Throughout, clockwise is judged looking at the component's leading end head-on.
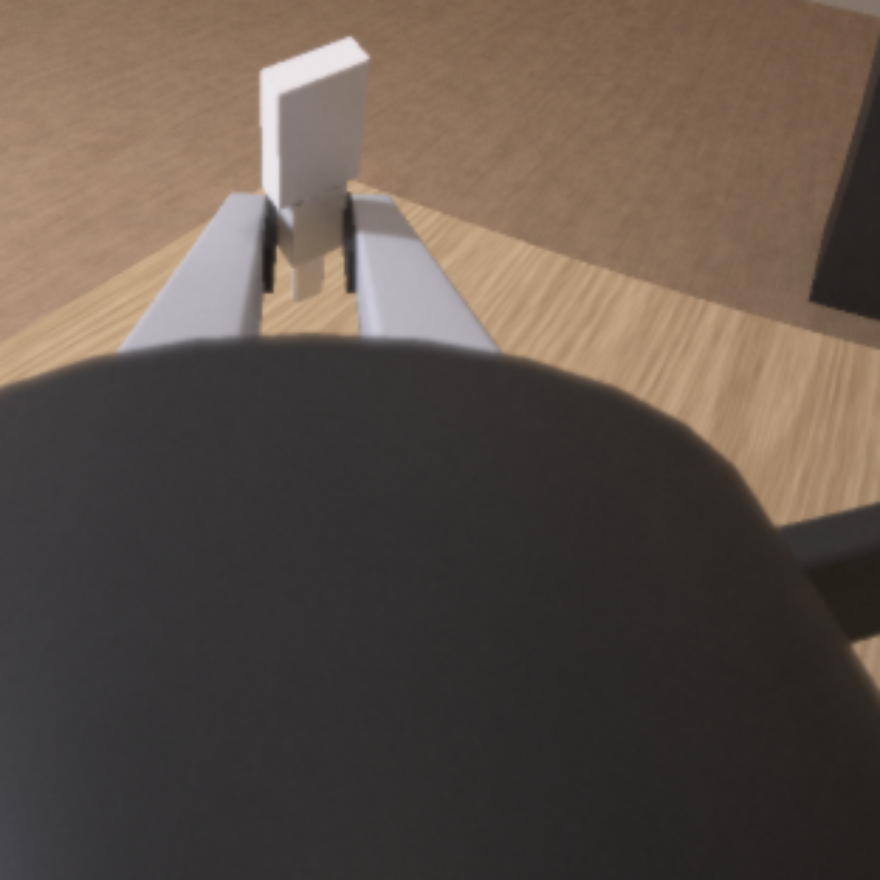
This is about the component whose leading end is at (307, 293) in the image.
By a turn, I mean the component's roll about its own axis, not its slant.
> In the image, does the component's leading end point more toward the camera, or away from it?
Away
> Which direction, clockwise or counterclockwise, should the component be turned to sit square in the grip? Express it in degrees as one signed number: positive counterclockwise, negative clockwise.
29.8
